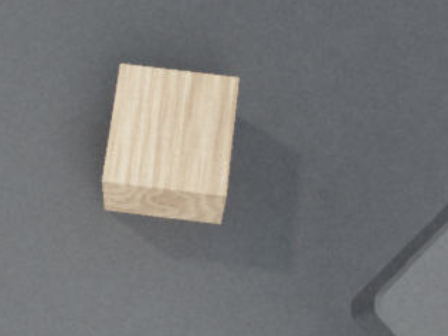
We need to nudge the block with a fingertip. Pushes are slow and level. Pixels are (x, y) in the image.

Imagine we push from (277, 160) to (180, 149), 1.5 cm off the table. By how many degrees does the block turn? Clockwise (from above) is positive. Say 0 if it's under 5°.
0
